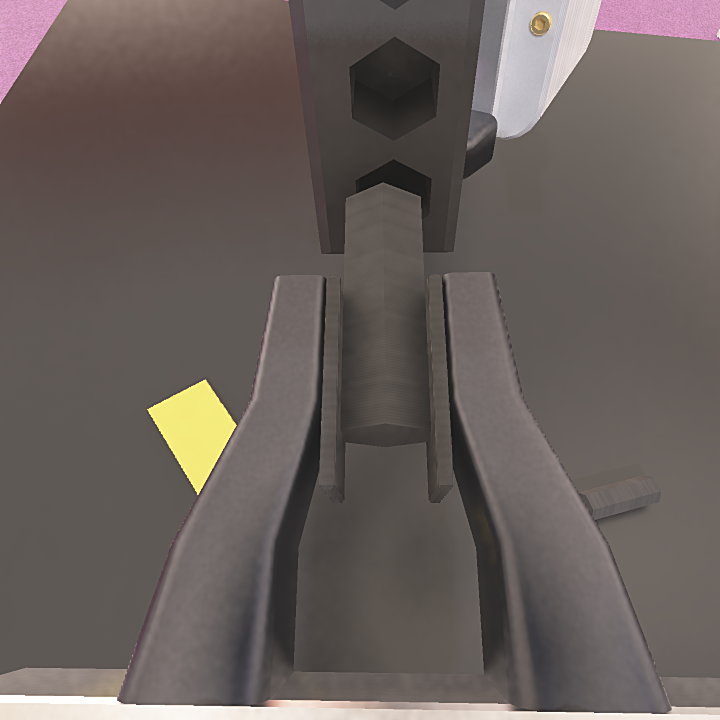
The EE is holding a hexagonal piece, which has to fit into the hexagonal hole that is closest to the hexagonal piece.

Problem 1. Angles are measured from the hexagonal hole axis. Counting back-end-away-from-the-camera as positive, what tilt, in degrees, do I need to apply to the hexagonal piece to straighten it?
-16 degrees
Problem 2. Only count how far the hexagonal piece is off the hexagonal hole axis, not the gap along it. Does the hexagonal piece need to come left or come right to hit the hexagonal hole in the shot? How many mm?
Right, 1.7 mm
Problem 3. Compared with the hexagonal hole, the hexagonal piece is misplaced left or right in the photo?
Left
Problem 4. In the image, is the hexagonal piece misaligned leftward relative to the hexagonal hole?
Yes
